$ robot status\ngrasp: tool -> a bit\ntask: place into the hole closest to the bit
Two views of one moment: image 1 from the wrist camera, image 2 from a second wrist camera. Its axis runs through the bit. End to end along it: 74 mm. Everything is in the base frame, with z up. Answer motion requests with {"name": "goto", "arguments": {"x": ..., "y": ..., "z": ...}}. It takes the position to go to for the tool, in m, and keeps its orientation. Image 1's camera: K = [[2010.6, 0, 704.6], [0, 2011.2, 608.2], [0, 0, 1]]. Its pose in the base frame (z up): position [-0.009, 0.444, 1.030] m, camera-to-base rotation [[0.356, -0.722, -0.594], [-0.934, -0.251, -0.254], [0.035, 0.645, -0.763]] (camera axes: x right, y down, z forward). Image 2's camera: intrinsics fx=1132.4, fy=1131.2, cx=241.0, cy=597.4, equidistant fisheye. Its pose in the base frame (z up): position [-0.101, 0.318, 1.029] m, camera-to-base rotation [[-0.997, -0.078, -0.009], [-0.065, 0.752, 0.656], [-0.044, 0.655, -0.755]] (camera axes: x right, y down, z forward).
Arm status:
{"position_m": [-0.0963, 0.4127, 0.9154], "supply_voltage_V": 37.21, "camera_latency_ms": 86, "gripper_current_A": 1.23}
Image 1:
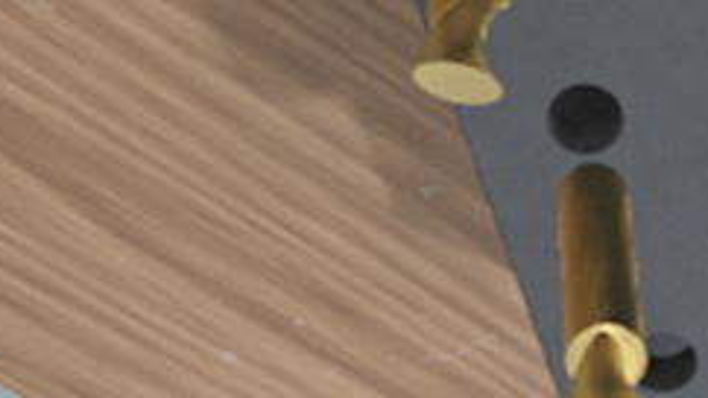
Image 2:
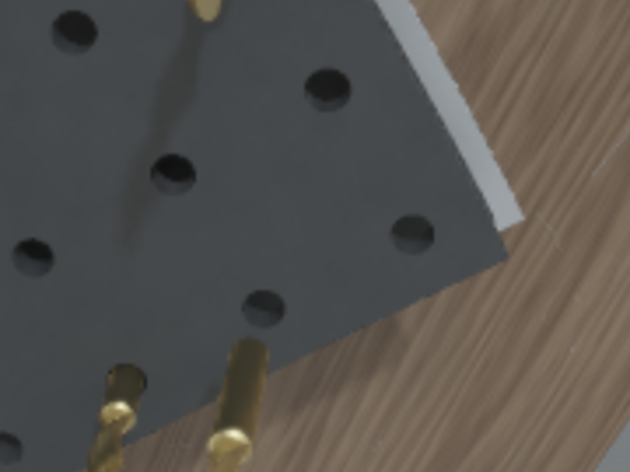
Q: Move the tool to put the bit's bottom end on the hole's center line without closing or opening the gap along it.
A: {"name": "goto", "arguments": {"x": -0.0982, "y": 0.4131, "z": 0.9154}}
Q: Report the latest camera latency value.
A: 86 ms
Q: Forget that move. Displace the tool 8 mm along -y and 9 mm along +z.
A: {"name": "goto", "arguments": {"x": -0.0963, "y": 0.4047, "z": 0.9244}}
